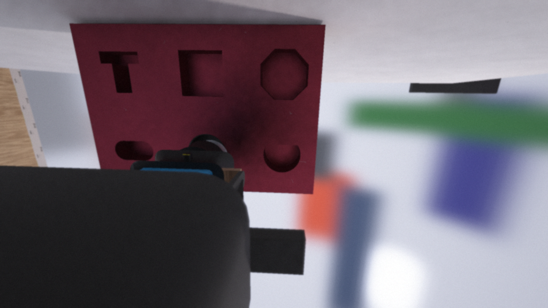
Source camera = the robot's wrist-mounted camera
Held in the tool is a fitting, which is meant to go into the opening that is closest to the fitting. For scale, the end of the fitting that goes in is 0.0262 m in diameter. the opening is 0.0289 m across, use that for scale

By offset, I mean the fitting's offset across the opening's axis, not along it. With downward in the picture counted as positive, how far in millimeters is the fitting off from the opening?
+2.0 mm
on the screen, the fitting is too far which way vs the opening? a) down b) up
a
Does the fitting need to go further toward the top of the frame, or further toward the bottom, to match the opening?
Further toward the top
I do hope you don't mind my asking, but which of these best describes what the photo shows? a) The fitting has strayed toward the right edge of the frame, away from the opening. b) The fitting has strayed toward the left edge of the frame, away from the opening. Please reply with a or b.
a
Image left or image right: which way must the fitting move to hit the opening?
Image left
